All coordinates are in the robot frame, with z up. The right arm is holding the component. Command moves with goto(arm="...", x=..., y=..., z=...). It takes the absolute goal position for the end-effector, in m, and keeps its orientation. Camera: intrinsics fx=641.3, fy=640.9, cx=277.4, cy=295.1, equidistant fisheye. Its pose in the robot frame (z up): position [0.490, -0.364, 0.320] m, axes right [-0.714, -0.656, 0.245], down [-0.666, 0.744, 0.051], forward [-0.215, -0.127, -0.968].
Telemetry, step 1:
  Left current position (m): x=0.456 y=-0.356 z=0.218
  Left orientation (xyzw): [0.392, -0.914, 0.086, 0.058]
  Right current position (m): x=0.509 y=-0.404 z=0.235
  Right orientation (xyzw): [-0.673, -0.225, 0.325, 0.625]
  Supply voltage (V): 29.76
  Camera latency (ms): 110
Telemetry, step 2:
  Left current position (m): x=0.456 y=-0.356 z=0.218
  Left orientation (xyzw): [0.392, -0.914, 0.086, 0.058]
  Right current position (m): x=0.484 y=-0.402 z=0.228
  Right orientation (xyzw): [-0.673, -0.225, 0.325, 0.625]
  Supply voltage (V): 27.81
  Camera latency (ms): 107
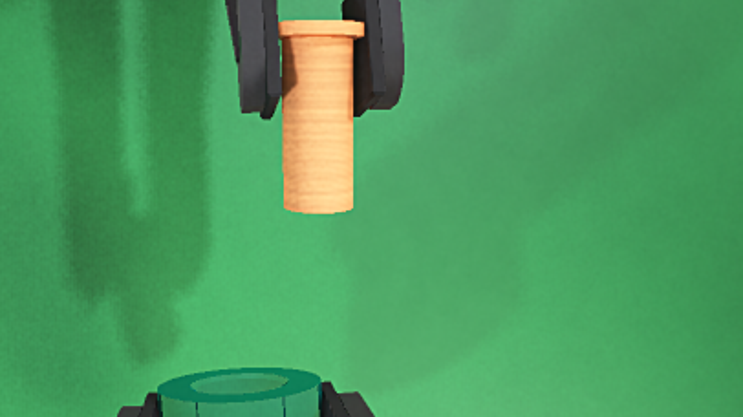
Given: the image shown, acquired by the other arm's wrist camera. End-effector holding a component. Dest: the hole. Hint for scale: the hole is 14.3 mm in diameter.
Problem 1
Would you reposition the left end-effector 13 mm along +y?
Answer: goto(arm="left", x=0.456, y=-0.343, z=0.218)
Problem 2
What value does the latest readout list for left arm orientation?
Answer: [0.392, -0.914, 0.086, 0.058]
